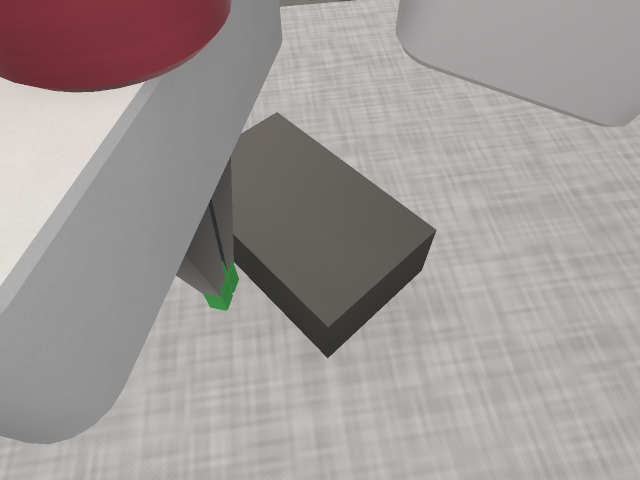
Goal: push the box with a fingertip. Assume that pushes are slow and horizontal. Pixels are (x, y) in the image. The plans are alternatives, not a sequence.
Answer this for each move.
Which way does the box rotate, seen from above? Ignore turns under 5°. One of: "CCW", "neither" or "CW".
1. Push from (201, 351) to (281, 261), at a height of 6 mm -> neither
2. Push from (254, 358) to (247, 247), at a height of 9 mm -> CW
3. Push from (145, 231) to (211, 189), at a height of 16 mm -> CW
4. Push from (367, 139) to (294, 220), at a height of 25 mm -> neither
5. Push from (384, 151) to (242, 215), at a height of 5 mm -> CCW
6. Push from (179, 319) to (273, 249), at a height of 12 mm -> neither
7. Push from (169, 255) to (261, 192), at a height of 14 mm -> CW
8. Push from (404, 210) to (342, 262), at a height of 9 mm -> CW
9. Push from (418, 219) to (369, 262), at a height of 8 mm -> CW
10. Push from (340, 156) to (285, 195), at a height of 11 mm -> CCW
